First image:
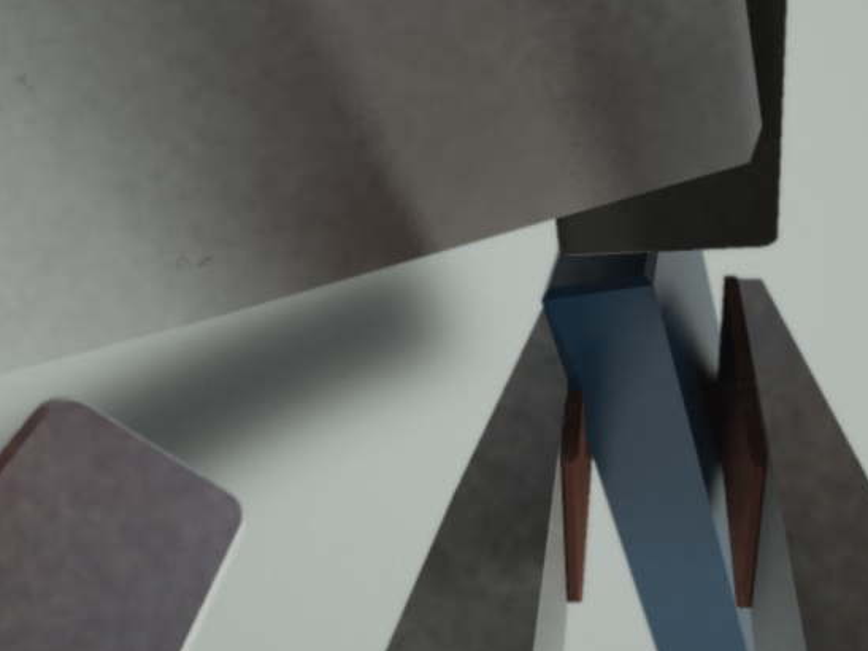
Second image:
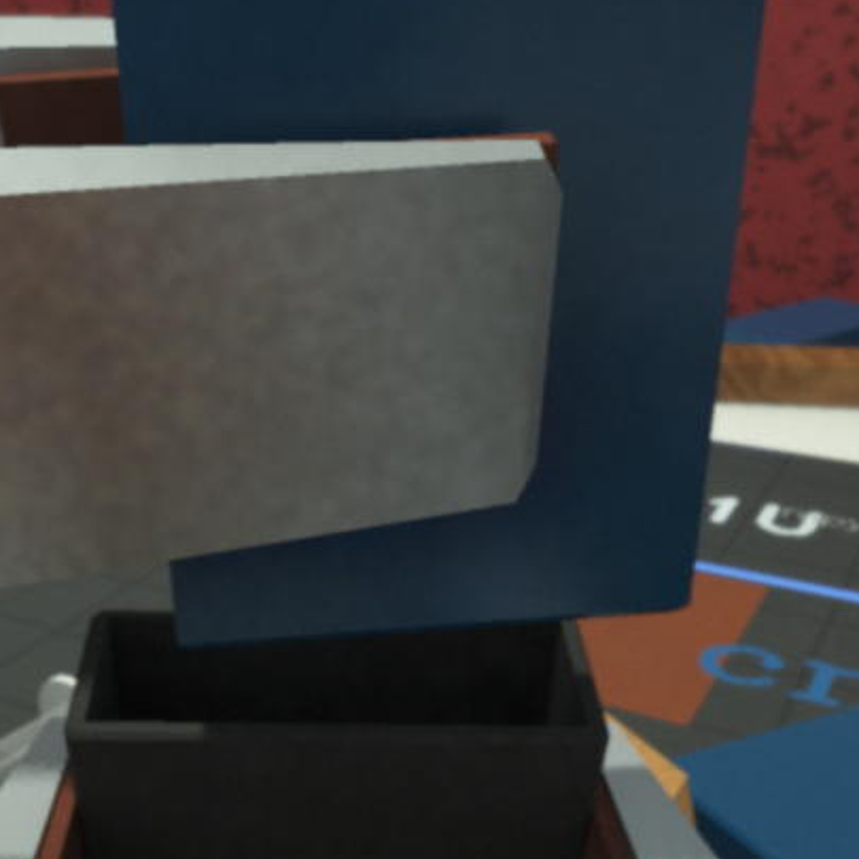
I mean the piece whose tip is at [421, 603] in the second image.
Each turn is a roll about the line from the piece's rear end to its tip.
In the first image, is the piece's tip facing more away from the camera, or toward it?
toward
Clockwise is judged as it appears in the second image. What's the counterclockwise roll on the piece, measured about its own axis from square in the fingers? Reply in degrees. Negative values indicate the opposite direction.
5
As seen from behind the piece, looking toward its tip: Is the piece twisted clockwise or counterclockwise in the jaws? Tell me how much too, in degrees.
counterclockwise, 5°
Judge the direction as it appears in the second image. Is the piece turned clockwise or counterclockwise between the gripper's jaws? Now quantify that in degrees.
counterclockwise, 5°
